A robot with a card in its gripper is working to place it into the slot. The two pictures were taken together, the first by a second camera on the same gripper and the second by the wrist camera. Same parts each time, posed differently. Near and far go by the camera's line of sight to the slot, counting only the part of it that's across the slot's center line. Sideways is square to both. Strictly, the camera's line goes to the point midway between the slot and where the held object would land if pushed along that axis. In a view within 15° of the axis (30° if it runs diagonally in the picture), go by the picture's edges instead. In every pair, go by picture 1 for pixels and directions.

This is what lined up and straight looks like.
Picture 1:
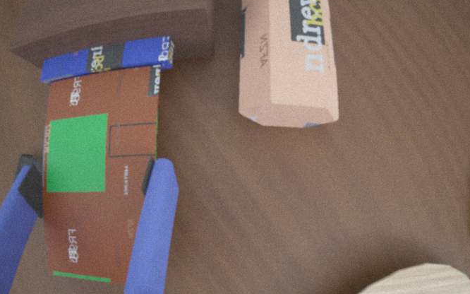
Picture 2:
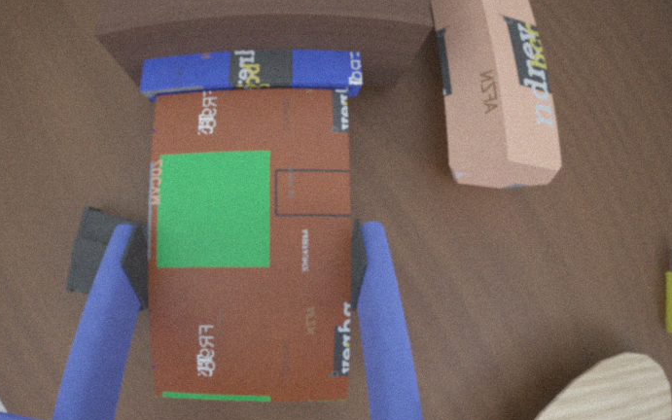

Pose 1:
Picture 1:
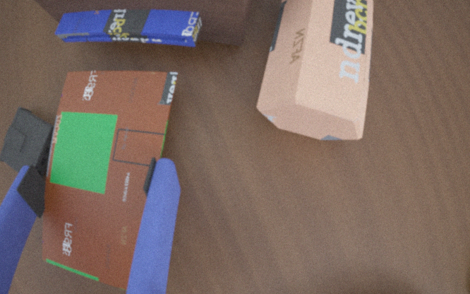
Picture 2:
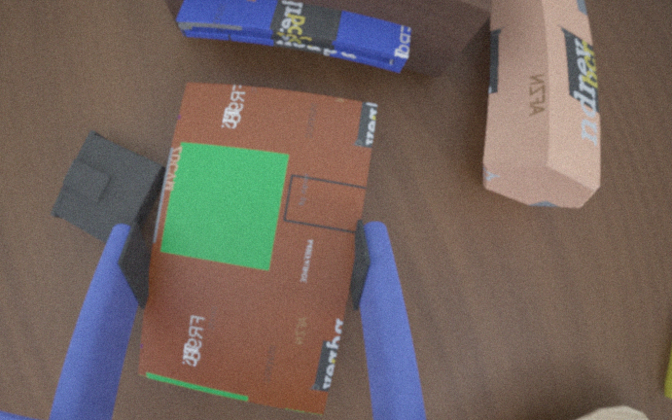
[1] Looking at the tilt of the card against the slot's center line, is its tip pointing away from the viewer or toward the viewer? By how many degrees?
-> toward, 1°
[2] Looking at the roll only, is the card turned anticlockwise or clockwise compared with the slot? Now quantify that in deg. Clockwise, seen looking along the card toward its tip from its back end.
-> anticlockwise, 4°
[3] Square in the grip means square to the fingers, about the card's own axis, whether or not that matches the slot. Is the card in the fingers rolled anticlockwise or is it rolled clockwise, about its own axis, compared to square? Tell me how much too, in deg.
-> anticlockwise, 4°
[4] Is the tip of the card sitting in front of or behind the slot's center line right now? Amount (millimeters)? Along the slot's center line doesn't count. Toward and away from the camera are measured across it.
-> behind, 8 mm
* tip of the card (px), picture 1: (116,70)
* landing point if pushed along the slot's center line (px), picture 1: (125,47)
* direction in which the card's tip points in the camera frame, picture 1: [0.17, -0.98, -0.06]

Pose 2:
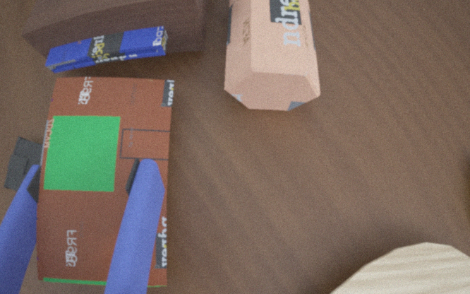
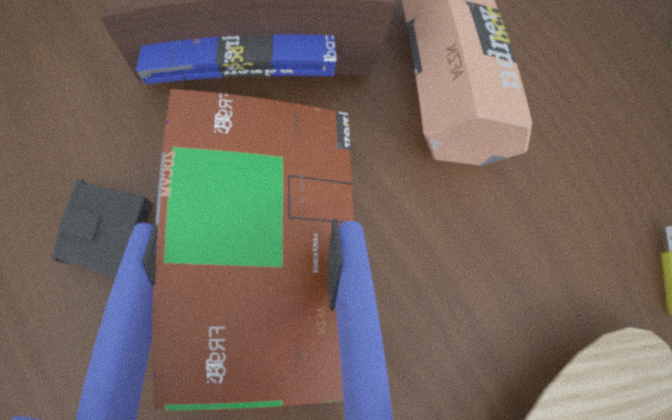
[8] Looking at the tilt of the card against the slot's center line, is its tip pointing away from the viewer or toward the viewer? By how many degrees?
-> 0°
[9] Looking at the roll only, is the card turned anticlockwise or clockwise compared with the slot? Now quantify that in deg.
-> clockwise, 17°
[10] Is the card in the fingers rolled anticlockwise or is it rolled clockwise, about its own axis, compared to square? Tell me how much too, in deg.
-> clockwise, 17°
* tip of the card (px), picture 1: (113,77)
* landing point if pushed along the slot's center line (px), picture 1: (118,56)
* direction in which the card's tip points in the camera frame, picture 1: [0.00, -0.99, 0.10]

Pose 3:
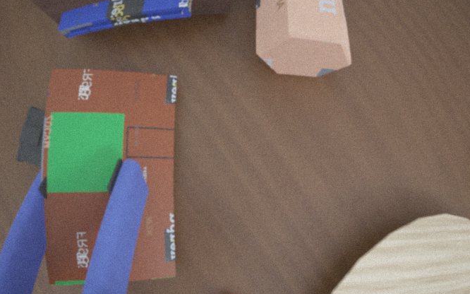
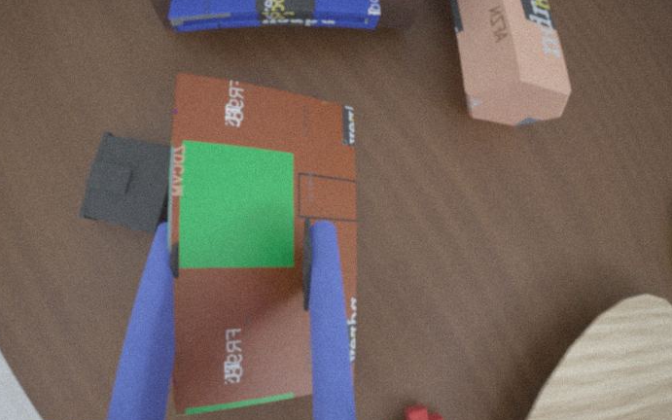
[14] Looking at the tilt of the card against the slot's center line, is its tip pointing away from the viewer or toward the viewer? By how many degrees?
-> 0°
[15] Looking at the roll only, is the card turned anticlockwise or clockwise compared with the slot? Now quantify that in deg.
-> clockwise, 28°
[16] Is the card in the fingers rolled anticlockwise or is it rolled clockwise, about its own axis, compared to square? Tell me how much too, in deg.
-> clockwise, 27°
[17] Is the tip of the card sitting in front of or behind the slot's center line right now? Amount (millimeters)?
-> behind, 2 mm
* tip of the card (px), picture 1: (114,70)
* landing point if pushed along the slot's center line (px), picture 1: (122,24)
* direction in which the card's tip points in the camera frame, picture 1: [0.00, -1.00, -0.03]

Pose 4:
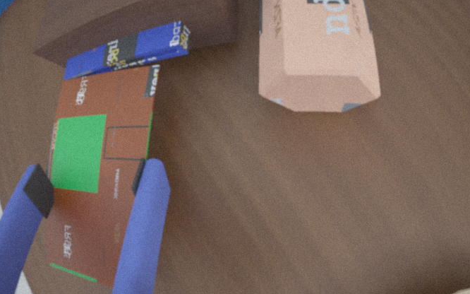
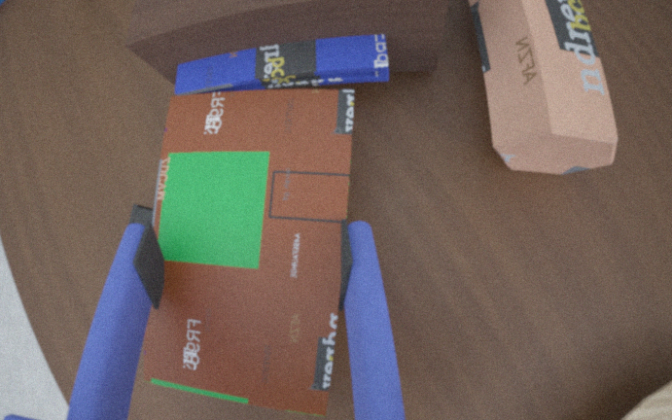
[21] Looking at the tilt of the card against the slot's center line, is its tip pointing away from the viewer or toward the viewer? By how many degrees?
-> toward, 3°
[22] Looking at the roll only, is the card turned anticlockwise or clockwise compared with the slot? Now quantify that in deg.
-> clockwise, 3°
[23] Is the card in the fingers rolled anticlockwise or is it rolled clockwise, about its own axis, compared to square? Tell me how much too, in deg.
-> anticlockwise, 12°
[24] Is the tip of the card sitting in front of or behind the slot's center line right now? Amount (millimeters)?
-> behind, 3 mm
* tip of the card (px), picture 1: (104,73)
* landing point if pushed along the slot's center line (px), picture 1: (105,67)
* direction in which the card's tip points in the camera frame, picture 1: [0.09, -1.00, -0.03]
